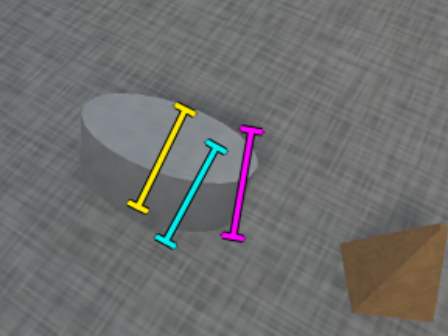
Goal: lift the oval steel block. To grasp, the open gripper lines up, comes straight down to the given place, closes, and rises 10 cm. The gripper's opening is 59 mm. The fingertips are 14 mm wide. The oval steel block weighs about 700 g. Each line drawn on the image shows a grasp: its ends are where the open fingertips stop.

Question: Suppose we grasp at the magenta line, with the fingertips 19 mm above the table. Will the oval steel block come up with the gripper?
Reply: No
